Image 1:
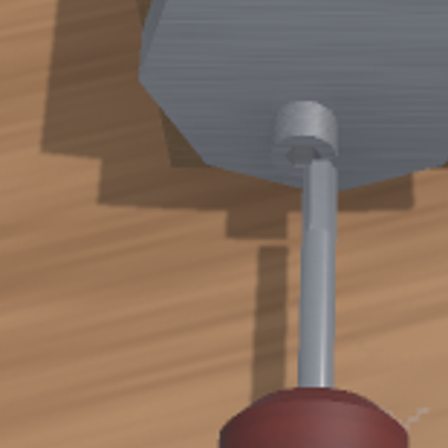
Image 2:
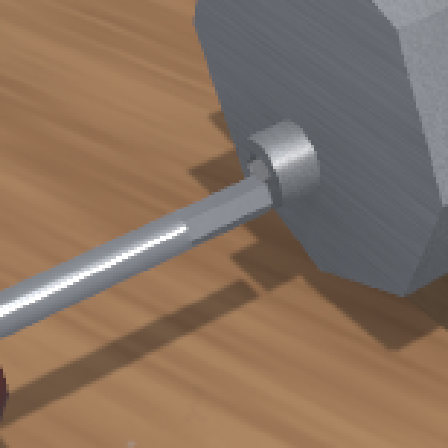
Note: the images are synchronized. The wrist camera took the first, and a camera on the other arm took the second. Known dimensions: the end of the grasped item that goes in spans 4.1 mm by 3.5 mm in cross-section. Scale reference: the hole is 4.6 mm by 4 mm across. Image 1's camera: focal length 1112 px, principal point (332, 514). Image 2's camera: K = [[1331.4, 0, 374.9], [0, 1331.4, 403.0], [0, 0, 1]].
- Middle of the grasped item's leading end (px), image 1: (320, 168)
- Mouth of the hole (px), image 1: (303, 156)
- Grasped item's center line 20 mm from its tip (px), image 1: (317, 313)
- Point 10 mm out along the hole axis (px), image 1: (302, 227)
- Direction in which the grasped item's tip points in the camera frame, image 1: [0.01, -0.94, 0.34]
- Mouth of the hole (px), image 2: (260, 173)
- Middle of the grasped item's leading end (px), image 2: (263, 192)
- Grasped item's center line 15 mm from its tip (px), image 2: (137, 251)
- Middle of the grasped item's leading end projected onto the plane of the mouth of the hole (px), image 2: (271, 188)
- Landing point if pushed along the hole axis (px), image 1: (320, 160)
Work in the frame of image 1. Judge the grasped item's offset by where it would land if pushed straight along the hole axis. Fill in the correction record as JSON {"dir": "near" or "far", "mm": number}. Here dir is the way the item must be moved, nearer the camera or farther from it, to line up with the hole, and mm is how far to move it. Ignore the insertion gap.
{"dir": "near", "mm": 0.7}
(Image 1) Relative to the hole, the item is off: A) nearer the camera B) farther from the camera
B
